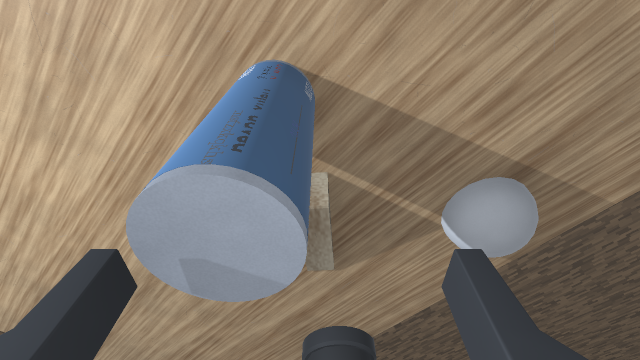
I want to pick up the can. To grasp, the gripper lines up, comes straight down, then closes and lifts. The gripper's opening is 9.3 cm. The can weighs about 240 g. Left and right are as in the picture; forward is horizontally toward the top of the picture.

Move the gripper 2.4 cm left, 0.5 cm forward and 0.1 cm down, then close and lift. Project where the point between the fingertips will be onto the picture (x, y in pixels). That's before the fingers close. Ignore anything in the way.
[203, 253]

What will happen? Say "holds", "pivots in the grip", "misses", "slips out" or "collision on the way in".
misses

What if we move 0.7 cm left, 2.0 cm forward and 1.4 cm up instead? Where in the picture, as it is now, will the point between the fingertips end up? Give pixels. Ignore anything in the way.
[244, 260]

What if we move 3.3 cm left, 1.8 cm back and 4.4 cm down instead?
[226, 217]

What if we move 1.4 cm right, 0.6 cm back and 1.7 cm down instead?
[333, 242]

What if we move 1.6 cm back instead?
[290, 302]
